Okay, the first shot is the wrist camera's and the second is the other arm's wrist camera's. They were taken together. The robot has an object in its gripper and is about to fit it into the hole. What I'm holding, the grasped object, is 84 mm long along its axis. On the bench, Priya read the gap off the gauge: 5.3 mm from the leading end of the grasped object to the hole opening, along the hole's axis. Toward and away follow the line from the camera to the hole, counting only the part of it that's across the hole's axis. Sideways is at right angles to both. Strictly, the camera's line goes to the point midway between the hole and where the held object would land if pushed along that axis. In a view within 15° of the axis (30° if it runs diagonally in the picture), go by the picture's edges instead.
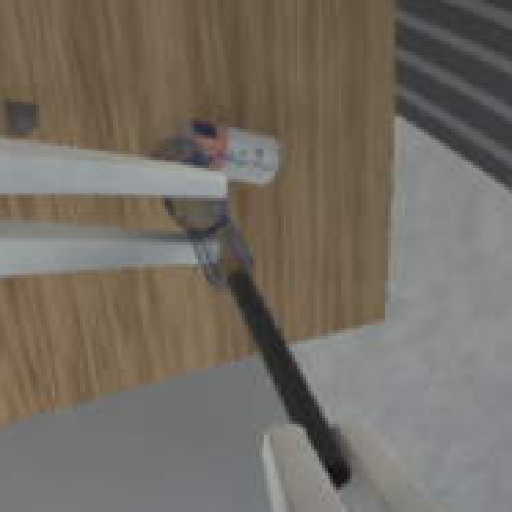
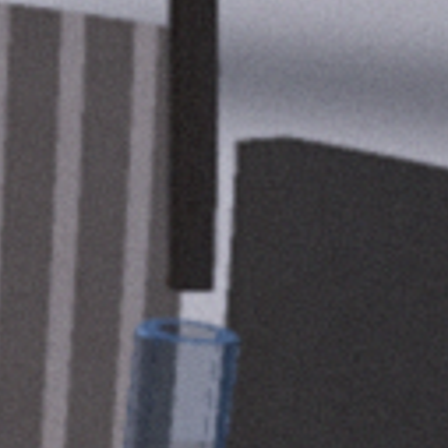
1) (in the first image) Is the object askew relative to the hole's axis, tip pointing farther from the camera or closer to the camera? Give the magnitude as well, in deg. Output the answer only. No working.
5.2° farther
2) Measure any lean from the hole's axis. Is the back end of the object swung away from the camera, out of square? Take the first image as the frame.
No
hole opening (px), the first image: (229, 269)
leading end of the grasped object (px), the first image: (239, 280)
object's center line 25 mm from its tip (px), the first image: (260, 323)
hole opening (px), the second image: (187, 330)
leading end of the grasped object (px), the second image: (190, 287)
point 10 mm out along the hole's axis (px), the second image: (195, 252)
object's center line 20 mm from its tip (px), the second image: (193, 127)
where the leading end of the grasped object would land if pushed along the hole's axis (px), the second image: (186, 328)
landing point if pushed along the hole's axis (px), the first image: (234, 270)
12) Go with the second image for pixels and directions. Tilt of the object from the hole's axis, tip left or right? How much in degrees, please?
3.8° right
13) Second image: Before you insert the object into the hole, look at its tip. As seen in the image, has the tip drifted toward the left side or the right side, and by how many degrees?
The right side, 3.8 degrees
